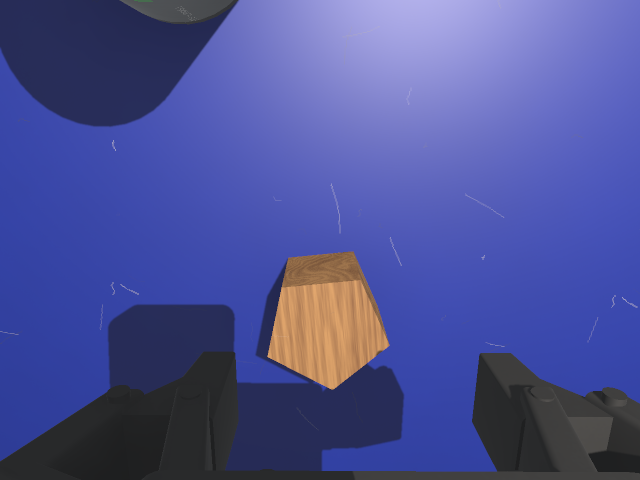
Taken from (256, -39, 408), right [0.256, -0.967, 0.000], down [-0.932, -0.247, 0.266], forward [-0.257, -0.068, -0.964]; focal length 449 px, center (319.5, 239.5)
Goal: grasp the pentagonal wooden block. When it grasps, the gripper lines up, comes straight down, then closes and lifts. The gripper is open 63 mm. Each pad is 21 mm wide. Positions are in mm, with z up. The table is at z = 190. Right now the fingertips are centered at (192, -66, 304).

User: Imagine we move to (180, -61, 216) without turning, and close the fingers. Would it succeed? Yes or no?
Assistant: Yes

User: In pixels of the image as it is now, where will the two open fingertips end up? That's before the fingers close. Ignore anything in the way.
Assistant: (256, 294) and (393, 295)

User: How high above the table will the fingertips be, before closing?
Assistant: 26 mm

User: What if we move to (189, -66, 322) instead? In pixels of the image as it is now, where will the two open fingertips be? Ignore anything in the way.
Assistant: (220, 445) and (497, 446)

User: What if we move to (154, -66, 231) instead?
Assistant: (249, 363) and (392, 363)

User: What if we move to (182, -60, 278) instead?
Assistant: (226, 361) and (420, 362)

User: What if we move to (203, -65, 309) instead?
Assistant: (238, 357) and (493, 359)
